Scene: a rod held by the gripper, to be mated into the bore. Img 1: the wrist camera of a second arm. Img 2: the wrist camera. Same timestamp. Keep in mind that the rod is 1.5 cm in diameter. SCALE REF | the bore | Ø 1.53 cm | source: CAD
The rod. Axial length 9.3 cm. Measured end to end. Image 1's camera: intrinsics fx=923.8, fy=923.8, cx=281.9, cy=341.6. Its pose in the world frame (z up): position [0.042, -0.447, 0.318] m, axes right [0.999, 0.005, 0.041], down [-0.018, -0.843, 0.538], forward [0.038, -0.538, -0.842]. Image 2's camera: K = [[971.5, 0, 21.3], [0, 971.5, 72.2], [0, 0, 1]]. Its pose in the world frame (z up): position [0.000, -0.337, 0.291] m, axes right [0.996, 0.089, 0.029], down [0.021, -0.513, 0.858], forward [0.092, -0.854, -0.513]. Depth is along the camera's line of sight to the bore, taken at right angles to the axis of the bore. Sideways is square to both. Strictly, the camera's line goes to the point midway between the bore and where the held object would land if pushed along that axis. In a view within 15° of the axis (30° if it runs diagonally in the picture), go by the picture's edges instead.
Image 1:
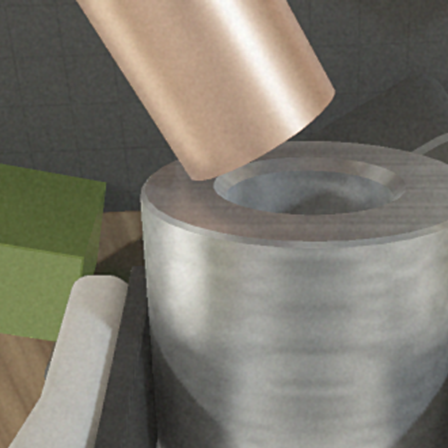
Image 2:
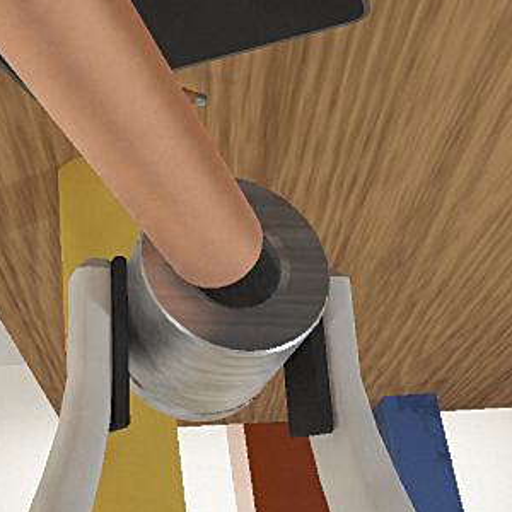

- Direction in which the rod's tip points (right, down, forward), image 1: [0.50, 0.77, 0.41]
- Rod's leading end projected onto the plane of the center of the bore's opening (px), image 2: x=207, y=254
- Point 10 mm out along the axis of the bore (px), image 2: x=252, y=229
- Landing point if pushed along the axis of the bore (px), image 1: x=261, y=181
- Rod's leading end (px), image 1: x=260, y=132
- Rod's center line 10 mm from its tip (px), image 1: x=201, y=31
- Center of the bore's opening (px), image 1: x=309, y=183
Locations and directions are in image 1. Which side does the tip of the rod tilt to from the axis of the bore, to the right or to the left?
Right
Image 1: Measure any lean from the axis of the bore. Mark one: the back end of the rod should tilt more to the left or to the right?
right
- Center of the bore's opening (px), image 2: x=235, y=259
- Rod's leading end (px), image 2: x=214, y=241
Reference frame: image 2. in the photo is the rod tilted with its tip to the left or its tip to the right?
right
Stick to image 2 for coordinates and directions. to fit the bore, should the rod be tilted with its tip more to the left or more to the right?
left
